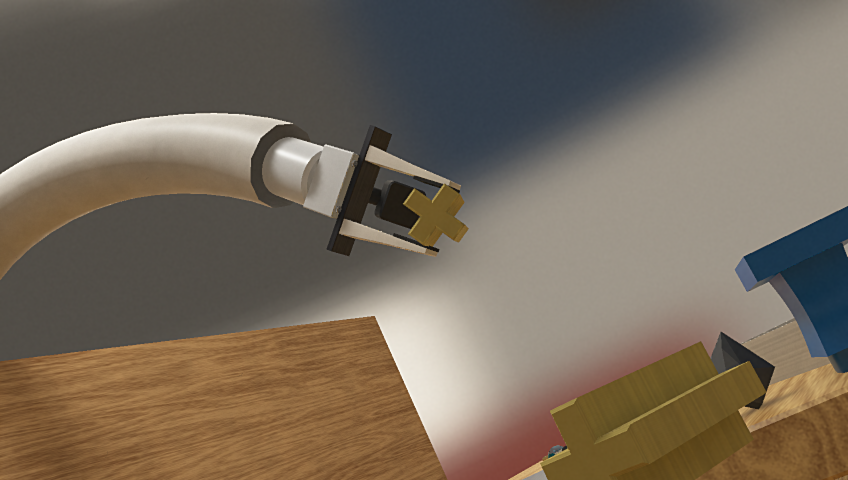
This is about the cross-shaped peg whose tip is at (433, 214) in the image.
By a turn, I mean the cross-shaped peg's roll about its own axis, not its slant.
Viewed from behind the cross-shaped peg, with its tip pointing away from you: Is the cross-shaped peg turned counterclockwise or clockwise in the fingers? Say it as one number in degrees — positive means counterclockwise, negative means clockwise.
16

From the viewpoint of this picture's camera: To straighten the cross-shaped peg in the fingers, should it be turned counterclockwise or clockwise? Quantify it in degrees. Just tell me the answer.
counterclockwise, 16°

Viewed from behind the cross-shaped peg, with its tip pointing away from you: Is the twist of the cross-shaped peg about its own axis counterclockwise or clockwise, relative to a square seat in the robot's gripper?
counterclockwise

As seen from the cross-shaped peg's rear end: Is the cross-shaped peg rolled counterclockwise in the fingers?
yes
